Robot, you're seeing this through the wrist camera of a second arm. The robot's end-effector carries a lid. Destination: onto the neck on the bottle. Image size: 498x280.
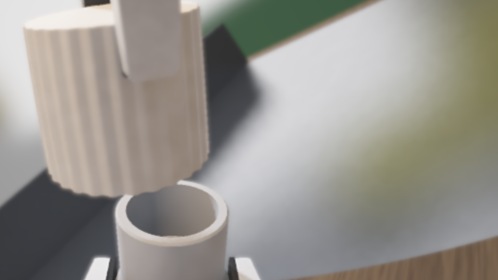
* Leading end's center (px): (128,155)
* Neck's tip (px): (172,208)
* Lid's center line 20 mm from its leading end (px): (112,27)
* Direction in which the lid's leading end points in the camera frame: [0.08, 0.95, 0.30]
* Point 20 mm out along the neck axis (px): (172,99)
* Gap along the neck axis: 12 mm
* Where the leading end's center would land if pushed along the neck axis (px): (131,215)

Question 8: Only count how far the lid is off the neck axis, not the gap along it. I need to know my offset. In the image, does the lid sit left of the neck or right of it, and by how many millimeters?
Left of it, 7 mm

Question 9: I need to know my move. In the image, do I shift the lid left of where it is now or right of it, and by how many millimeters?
Right of it, 7 mm

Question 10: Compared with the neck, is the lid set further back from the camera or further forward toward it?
Further forward

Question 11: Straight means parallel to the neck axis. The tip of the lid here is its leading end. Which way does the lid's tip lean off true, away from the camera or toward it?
Toward

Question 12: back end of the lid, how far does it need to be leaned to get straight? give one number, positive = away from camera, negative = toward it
-3°

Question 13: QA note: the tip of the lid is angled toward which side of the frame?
Right
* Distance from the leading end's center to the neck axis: 7 mm
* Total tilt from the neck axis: 5°
